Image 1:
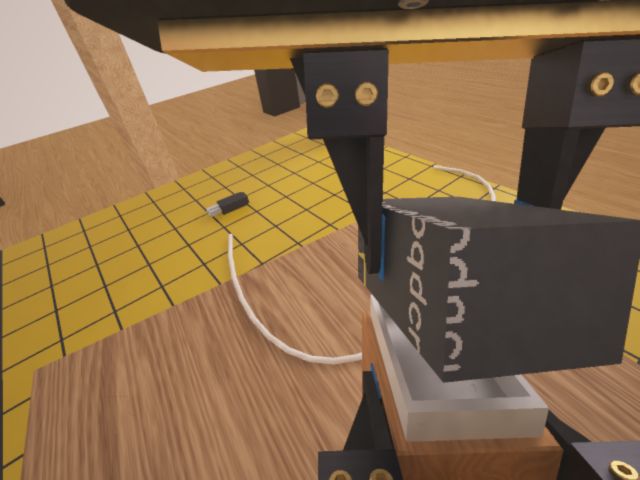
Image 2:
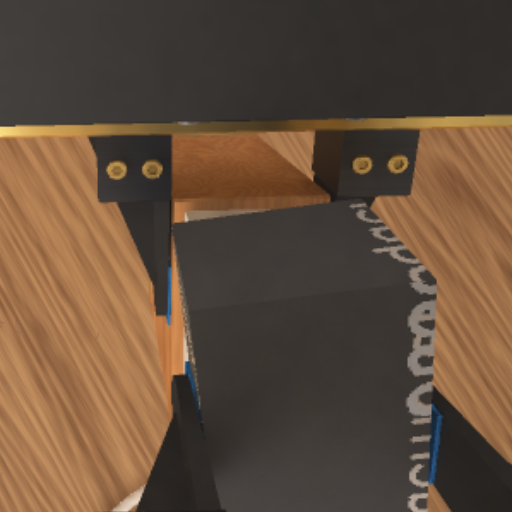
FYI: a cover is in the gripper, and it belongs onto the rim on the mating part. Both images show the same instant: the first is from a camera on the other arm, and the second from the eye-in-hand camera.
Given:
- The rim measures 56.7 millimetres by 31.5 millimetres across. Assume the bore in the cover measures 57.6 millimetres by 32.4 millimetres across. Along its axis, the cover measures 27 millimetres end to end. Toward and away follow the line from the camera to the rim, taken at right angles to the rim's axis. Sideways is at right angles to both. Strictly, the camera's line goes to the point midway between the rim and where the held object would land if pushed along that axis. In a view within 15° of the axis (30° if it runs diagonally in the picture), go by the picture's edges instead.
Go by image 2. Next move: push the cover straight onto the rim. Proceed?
Not yet. Tilt the cover's rear end 4° right and 6° to the near side, pivoting on its leading end. Twist it 8° clockwise, as seen from its rear end. Shift the cover 3 mm left and 7 mm to the far side. Then slide it straight on.

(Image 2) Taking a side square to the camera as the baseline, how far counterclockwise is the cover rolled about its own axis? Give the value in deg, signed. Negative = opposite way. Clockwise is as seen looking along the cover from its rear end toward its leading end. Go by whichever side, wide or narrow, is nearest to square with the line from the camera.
-14

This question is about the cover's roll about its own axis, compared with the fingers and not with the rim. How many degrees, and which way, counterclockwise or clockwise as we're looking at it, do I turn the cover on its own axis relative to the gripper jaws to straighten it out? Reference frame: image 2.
8 degrees clockwise

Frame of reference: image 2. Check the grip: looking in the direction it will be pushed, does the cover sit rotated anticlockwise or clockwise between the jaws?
It sits rotated anticlockwise between the jaws.

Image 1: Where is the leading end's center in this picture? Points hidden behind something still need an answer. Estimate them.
(450, 308)

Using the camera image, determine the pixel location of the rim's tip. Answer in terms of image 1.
(436, 336)

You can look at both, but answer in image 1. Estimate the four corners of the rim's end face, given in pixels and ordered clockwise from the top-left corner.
(370, 294), (452, 291), (548, 407), (407, 412)

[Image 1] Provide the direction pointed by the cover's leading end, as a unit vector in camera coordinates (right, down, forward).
[0.02, 0.98, 0.20]

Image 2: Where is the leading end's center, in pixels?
(273, 341)

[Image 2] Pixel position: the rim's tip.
(256, 337)

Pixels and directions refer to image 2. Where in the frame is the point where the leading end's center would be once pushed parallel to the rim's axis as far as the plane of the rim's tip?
(256, 307)

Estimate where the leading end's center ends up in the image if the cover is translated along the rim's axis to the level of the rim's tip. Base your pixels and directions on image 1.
(446, 352)
